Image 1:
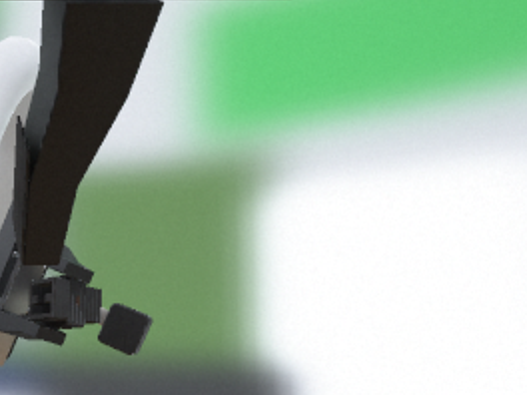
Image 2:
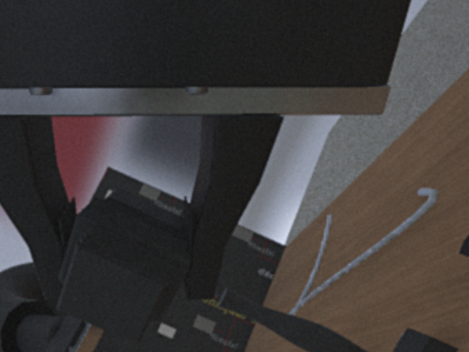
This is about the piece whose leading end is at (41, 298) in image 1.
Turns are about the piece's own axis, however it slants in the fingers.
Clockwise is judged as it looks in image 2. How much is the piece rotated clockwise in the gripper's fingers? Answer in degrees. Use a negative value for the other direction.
23
